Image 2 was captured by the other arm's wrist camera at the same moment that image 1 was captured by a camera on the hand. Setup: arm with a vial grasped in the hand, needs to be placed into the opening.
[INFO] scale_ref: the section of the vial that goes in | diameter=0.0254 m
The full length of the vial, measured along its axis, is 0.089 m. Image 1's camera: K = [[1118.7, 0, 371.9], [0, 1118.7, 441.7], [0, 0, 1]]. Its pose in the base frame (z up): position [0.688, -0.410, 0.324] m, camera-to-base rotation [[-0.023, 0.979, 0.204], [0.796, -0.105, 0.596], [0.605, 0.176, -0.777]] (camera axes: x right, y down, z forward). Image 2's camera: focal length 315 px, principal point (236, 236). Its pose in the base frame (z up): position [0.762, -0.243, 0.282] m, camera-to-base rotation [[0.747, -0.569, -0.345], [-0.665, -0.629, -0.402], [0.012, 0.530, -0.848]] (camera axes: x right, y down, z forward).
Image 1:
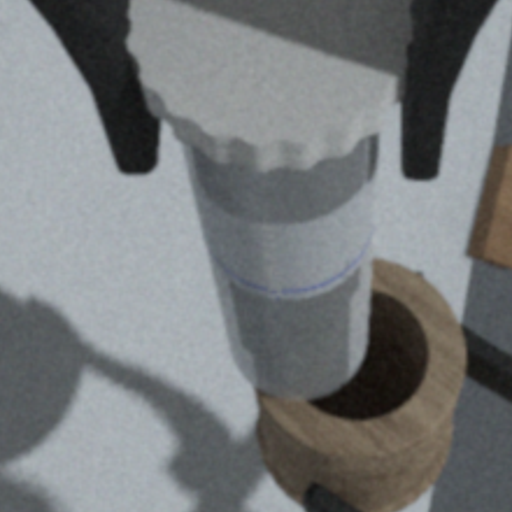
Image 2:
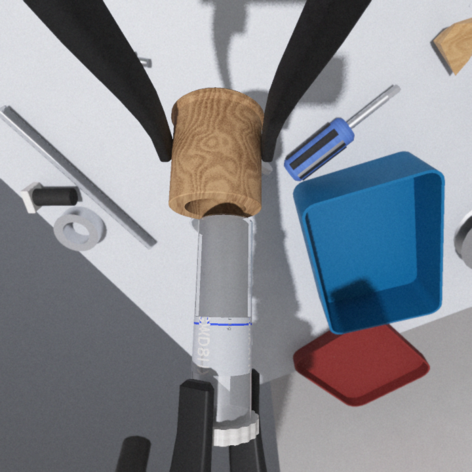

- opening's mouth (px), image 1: (357, 352)
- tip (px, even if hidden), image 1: (298, 337)
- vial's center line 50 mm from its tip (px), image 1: (286, 199)
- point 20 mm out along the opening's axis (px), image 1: (359, 308)
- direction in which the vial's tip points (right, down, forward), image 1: [-0.03, 0.30, 0.95]
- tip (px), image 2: (225, 220)
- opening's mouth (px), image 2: (215, 208)
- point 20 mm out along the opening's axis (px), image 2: (213, 253)
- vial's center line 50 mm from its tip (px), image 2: (222, 330)
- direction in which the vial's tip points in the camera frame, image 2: [0.02, -0.97, 0.22]
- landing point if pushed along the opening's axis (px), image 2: (225, 215)
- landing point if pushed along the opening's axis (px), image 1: (298, 342)
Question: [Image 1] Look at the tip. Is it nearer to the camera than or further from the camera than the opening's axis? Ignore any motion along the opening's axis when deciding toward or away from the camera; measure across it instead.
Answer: further
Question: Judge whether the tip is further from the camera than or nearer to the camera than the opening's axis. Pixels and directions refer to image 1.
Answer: further
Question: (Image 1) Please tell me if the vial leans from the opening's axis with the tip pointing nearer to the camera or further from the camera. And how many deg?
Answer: 0°
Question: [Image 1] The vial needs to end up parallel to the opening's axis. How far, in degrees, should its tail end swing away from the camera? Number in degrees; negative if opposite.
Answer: 0
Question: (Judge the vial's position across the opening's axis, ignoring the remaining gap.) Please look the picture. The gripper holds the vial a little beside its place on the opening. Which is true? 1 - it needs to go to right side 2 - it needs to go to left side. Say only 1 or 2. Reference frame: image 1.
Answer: 1
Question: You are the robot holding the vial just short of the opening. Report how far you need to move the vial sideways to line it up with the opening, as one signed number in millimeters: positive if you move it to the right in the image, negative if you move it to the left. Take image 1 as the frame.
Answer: +11 mm
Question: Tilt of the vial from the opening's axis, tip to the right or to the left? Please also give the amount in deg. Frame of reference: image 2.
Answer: 0°
